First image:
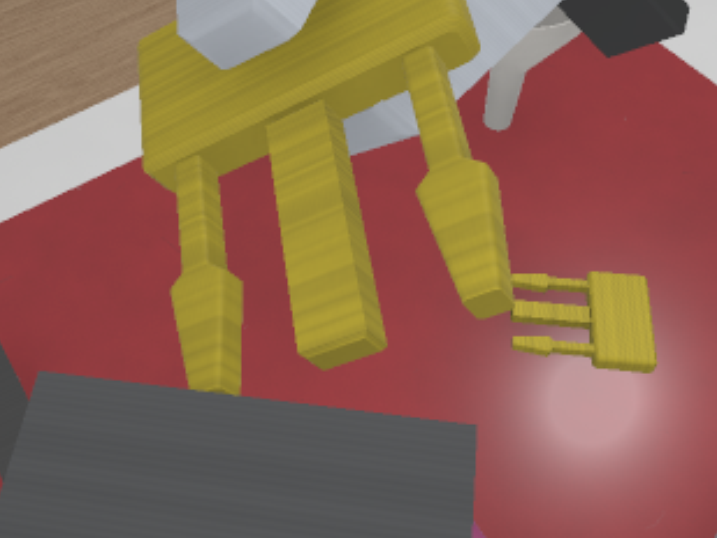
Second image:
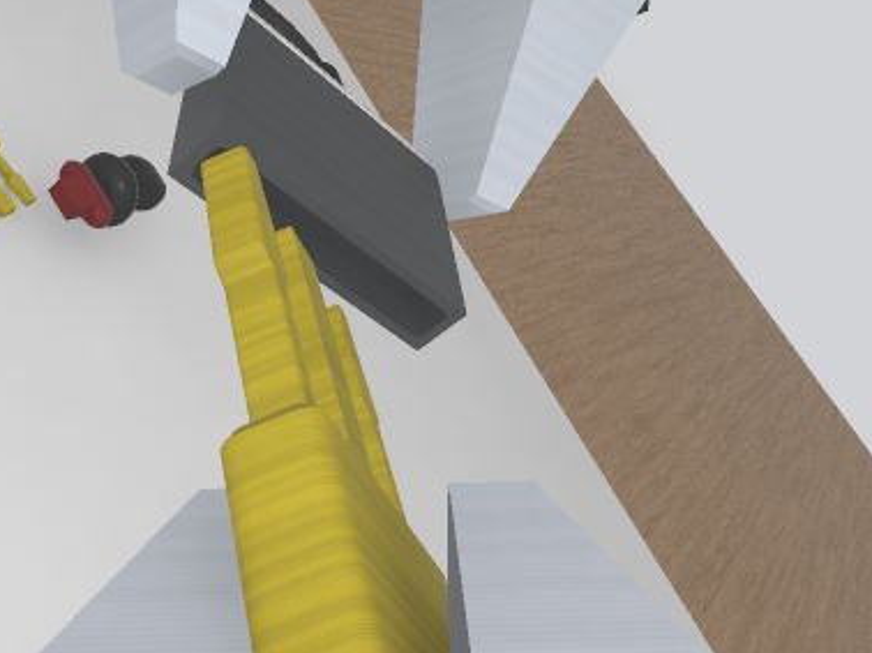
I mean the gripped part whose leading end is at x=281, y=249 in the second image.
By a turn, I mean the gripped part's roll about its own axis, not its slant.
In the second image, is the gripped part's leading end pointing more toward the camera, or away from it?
away
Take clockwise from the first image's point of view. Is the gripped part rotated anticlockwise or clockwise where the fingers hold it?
clockwise
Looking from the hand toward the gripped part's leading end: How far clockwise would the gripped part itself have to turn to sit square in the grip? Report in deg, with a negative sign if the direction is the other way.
15.3
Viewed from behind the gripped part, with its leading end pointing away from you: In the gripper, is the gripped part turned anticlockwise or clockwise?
anticlockwise
